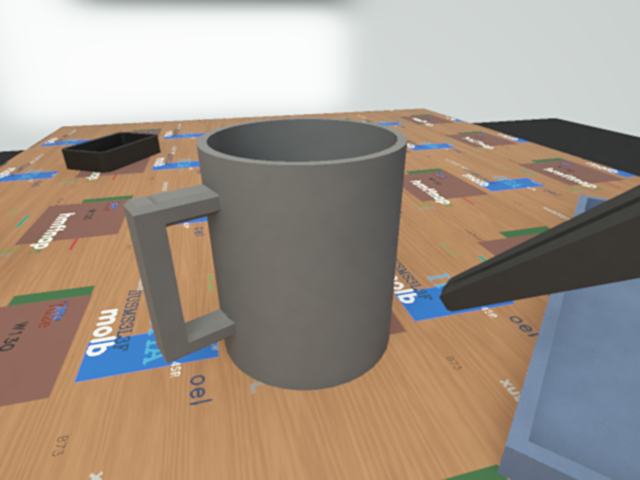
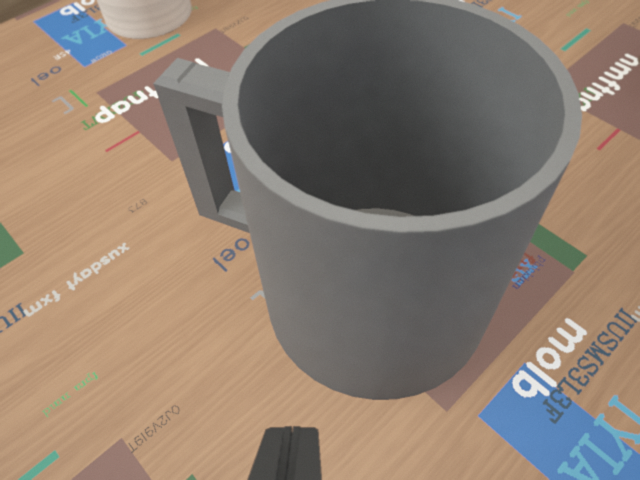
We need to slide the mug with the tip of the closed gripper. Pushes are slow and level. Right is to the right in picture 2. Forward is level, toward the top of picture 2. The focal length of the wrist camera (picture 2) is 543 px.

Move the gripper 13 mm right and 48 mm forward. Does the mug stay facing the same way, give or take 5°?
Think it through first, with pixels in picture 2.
The push goes from (292, 436) to (347, 249).
In picture 2, it goes mostly up.
The center of mass is at (364, 222). Projected to the push's height, it's at (366, 190).
The push's line passes through the center of mass.
Pushing up, through the center of mass, slides it with almost no turn.
Answer: Yes

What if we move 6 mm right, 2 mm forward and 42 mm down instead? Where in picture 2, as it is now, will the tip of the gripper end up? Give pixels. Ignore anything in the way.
(326, 469)
